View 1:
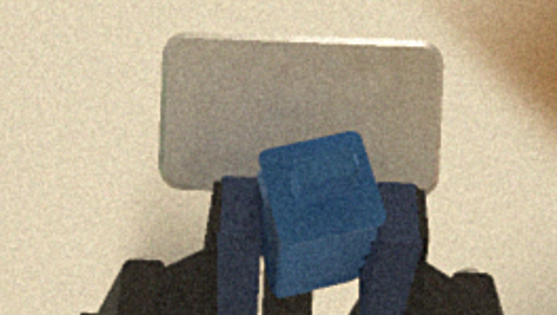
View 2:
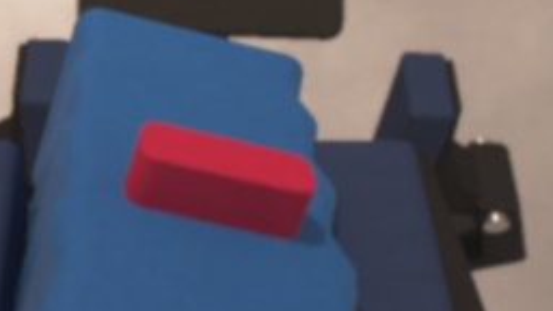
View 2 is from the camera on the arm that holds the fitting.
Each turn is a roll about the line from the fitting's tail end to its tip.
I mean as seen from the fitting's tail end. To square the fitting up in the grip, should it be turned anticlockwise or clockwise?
Anticlockwise
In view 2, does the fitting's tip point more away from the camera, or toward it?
Away
